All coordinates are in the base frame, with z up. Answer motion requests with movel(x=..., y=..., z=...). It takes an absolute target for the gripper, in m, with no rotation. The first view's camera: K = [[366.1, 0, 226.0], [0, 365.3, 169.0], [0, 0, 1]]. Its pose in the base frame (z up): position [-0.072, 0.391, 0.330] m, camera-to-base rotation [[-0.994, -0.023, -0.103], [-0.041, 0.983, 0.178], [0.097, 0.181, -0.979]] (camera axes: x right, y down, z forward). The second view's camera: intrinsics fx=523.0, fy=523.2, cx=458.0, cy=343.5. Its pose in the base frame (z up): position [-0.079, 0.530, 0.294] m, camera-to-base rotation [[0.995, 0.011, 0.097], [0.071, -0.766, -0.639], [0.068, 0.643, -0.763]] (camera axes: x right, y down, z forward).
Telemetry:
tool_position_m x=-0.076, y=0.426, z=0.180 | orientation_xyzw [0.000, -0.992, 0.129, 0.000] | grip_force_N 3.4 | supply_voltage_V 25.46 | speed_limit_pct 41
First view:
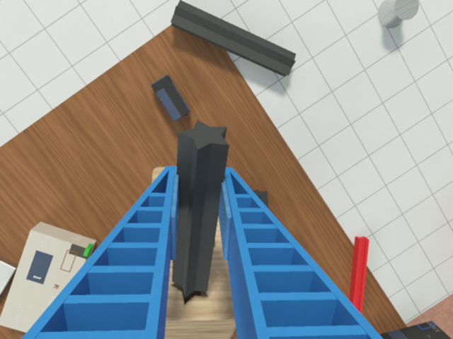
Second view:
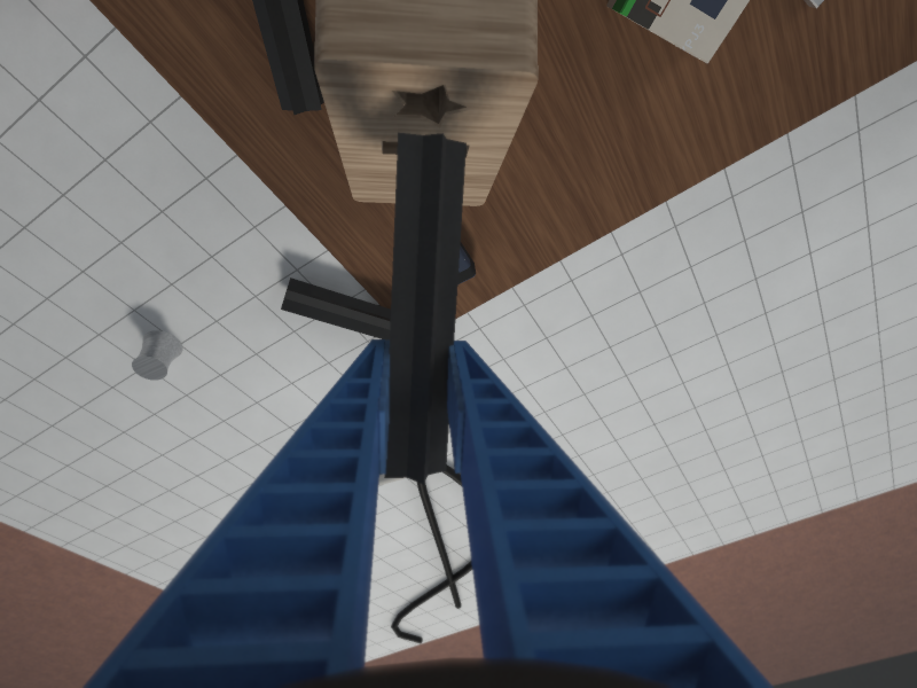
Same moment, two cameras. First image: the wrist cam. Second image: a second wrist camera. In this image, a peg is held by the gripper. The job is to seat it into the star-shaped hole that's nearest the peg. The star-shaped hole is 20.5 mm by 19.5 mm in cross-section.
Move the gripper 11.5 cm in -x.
movel(x=-0.191, y=0.426, z=0.180)
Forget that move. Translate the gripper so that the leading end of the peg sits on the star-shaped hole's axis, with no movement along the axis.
movel(x=-0.076, y=0.425, z=0.179)
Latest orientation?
[0.000, -0.992, 0.129, 0.000]
